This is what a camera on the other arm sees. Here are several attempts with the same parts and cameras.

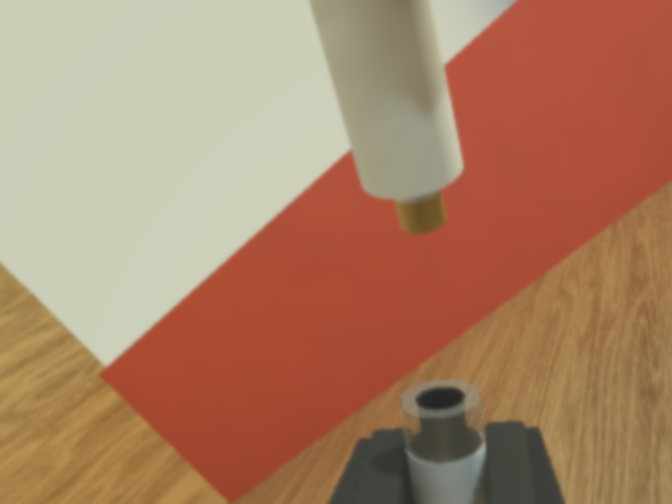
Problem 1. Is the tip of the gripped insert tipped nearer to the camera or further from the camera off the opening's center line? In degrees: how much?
10.3 degrees further
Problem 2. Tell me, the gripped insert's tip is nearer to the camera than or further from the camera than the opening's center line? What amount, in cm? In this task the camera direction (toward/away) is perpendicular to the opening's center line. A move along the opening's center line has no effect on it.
0.17 cm nearer
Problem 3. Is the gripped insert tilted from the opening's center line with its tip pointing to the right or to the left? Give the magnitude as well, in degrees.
6.5 degrees right
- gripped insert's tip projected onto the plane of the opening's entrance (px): (444, 402)

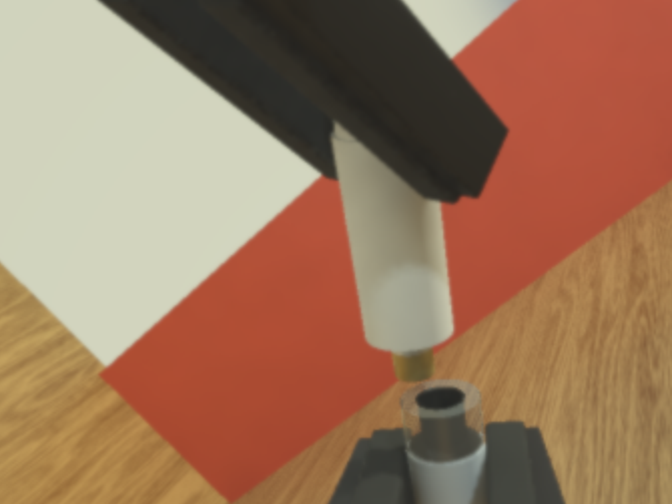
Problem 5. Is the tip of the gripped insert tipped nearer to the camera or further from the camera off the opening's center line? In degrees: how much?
0.2 degrees nearer
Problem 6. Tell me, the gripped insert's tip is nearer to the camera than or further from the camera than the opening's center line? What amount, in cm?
0.44 cm further
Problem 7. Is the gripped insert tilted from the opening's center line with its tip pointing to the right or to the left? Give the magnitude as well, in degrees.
0.2 degrees right
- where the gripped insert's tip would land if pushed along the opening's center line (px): (417, 386)

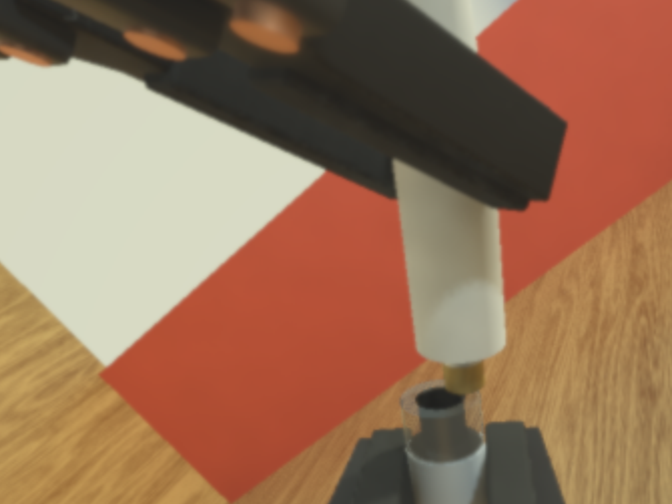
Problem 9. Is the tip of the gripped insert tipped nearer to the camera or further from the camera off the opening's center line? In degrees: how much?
0.3 degrees further
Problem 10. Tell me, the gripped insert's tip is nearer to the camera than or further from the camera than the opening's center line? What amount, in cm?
0.01 cm further
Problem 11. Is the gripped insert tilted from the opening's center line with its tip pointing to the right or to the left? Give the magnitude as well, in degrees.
0.3 degrees left
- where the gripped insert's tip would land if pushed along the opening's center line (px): (466, 395)

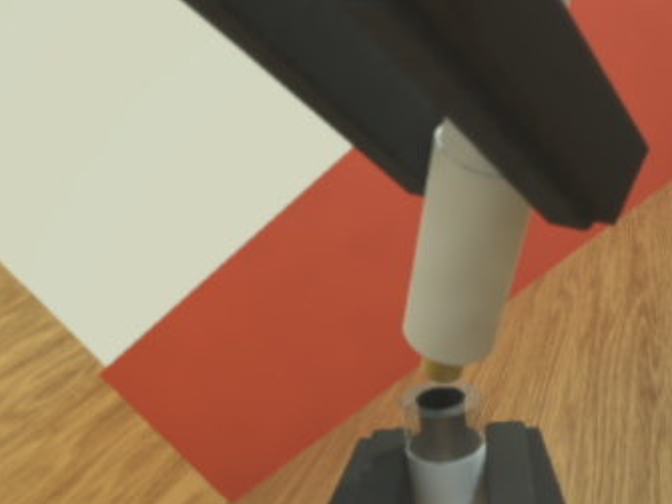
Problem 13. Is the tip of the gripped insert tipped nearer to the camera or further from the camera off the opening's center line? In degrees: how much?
16.7 degrees further
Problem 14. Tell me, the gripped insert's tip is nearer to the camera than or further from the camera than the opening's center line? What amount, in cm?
0.11 cm nearer
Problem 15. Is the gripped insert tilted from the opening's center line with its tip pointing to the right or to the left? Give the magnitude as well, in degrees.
14.2 degrees left
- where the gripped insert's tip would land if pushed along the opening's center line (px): (445, 400)

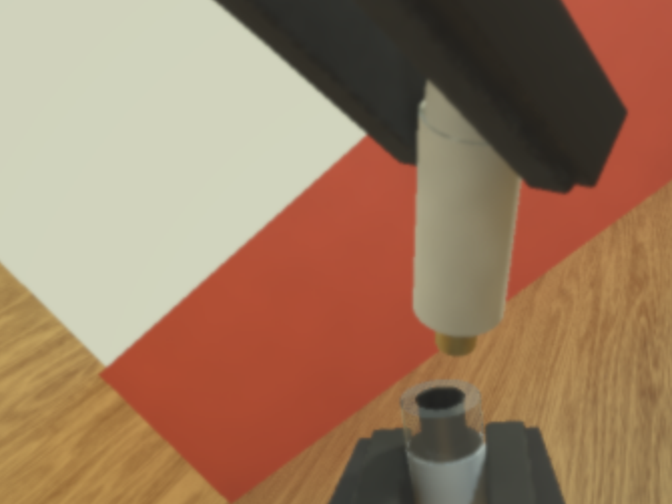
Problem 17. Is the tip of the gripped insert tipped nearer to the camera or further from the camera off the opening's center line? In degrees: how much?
16.4 degrees further
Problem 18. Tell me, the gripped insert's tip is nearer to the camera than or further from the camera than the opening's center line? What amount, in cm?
0.31 cm further
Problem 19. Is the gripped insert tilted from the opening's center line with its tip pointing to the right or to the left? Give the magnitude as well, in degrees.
7.8 degrees left
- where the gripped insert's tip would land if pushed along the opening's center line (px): (460, 386)

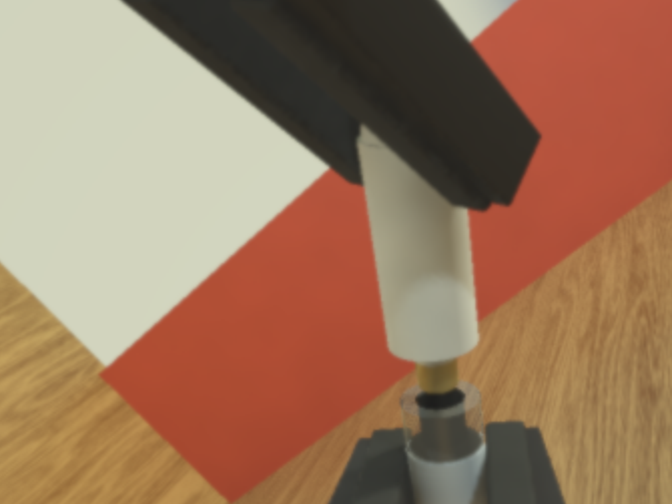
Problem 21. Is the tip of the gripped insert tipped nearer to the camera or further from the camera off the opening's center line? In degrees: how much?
0.0 degrees
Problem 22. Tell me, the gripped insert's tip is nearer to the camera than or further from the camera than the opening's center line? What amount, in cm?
0.00 cm
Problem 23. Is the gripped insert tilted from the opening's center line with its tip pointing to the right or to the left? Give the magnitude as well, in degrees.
0.0 degrees
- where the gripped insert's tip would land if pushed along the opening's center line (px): (440, 397)

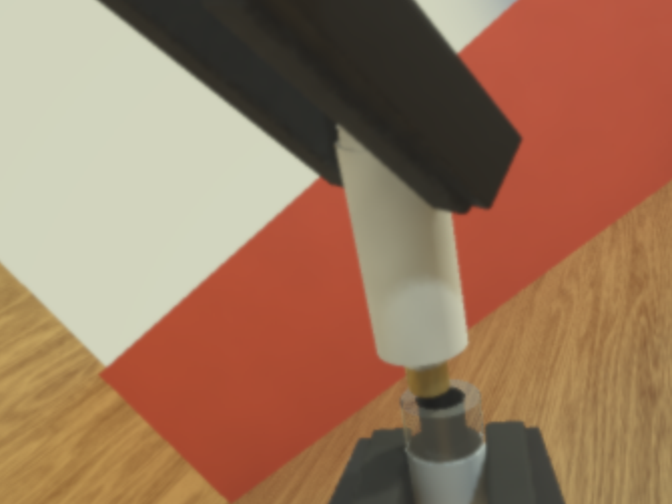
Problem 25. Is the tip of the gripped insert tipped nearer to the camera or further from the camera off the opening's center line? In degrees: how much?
0.2 degrees further
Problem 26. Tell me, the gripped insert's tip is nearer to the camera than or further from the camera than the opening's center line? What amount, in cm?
0.12 cm nearer
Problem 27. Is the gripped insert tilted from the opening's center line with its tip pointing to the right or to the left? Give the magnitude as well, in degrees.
2.1 degrees right
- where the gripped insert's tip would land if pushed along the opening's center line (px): (431, 402)

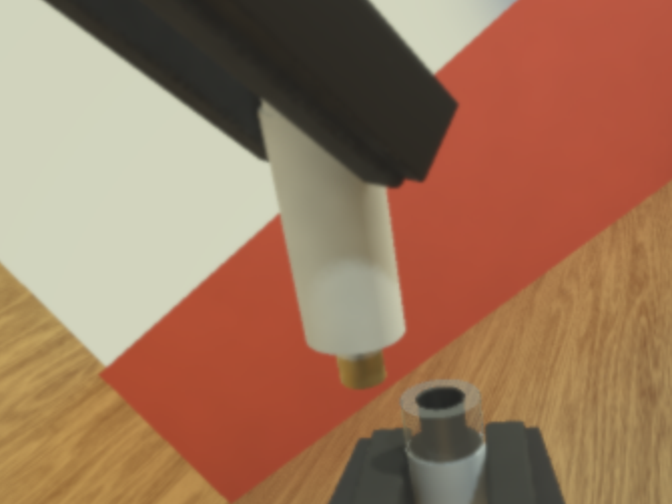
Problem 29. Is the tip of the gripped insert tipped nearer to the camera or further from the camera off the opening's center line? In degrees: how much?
0.2 degrees nearer
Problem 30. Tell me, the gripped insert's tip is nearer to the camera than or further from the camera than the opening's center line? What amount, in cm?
0.66 cm nearer
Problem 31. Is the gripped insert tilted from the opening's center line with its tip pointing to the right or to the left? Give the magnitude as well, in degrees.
0.0 degrees
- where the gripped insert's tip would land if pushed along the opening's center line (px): (372, 428)
